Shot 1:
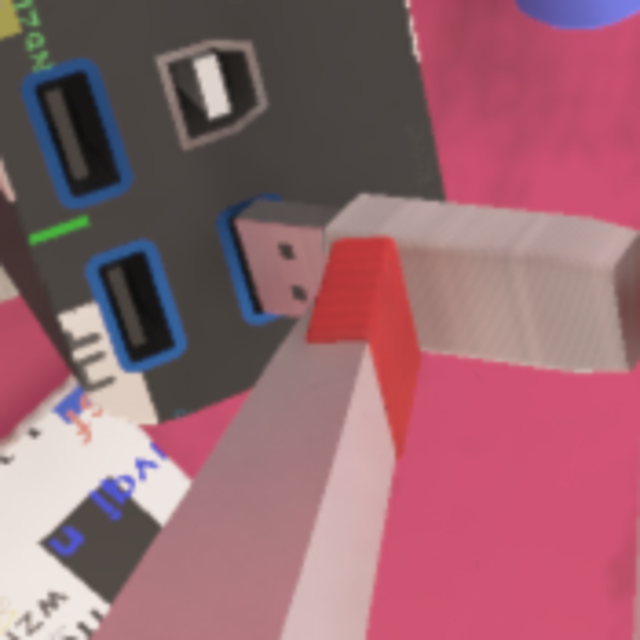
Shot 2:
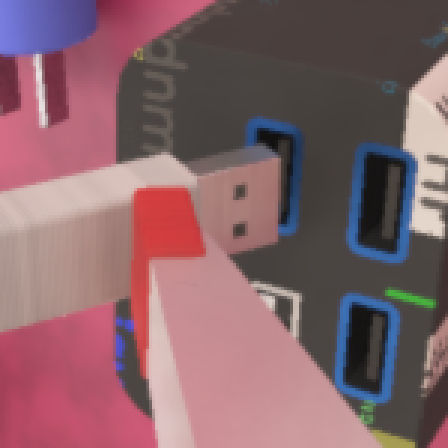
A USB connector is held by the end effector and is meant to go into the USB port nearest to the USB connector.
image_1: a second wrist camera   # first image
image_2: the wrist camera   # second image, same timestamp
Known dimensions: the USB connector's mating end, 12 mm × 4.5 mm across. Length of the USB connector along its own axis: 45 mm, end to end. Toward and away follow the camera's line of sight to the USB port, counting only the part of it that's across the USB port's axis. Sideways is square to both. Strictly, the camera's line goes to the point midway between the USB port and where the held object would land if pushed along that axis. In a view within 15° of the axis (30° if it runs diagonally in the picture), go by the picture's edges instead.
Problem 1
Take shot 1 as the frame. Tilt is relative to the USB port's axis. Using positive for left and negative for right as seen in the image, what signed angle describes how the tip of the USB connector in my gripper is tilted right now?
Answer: 32°

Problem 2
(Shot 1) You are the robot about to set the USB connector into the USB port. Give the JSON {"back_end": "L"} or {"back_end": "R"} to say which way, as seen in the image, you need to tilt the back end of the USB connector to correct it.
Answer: {"back_end": "L"}

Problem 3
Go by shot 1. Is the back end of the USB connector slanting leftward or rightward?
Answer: It slants rightward.

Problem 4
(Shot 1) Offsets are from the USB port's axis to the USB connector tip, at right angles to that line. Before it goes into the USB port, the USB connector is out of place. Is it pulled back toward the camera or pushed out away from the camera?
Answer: Pulled back
